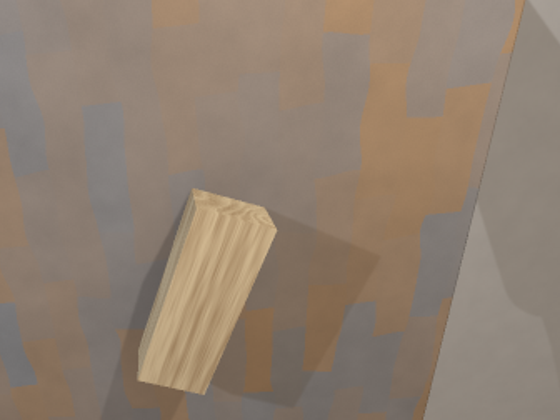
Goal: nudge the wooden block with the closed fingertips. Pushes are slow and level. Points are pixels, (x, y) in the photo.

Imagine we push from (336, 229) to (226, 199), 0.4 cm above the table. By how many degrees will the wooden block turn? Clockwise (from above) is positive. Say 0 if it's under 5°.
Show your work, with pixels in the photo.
In the photo, it goes mostly left.
The center of mass is at (198, 297). Projected to the push's height, it's at (196, 287).
The push's line passes above the center of mass.
Pushing left, above the center of mass, turns it counterclockwise.
Answer: -25
